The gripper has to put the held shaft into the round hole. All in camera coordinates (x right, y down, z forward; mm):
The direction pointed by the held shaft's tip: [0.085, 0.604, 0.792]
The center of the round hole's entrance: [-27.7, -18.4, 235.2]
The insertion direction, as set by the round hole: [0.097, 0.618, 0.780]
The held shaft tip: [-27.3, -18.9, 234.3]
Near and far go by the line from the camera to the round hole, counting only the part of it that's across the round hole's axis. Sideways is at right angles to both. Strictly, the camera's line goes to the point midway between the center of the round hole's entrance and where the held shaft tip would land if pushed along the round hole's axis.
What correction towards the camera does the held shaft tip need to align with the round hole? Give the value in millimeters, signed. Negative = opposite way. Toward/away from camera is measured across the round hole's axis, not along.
-0.4
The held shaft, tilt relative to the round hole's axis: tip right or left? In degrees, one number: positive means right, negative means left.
0
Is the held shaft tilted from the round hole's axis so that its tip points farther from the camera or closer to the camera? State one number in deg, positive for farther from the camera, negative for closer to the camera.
1
